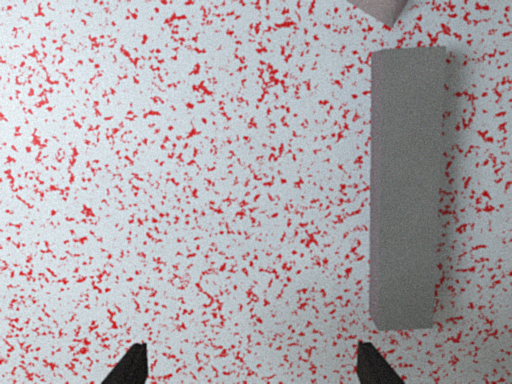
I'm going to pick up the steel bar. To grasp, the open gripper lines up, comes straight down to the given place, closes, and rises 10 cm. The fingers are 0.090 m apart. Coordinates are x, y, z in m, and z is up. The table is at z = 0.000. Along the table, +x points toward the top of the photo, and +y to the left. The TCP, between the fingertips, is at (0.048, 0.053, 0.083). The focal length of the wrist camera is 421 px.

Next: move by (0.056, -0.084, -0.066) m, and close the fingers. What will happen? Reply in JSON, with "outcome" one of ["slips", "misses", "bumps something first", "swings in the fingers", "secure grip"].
{"outcome": "secure grip"}

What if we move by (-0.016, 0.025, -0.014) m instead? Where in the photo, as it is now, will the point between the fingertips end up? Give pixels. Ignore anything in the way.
(200, 369)

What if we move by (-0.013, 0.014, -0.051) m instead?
(226, 321)

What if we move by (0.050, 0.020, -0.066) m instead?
(215, 206)

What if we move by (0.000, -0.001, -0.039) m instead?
(254, 311)

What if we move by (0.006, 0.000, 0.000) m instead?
(252, 345)

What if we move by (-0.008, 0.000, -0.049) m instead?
(252, 315)

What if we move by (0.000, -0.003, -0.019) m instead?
(259, 332)

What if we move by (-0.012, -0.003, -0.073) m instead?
(257, 302)
